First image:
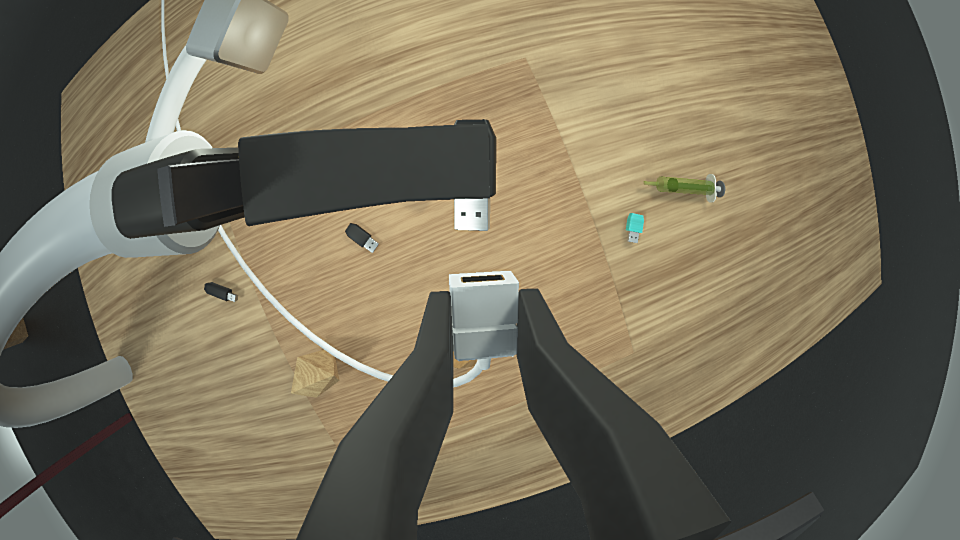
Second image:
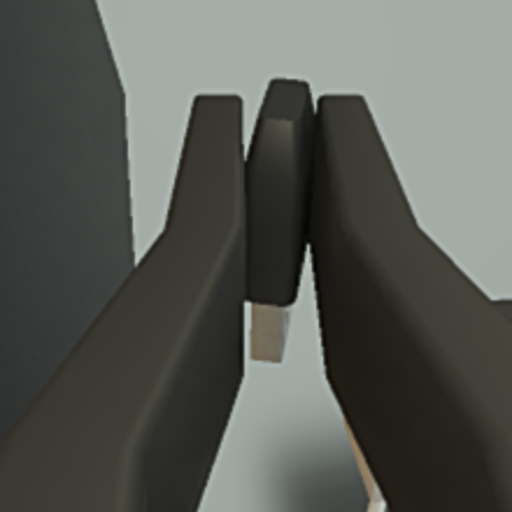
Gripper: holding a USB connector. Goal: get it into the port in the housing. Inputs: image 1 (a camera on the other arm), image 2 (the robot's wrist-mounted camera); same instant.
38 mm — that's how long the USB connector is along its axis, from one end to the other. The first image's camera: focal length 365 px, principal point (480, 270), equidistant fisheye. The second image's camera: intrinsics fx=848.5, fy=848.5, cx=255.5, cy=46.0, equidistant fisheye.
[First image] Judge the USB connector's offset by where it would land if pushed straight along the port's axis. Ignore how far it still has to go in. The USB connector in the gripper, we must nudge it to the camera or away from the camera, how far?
To the camera, 22.1 mm.
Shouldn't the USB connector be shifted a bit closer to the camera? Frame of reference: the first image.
Yes
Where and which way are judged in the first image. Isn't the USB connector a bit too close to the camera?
No
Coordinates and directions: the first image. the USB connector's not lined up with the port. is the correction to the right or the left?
to the right
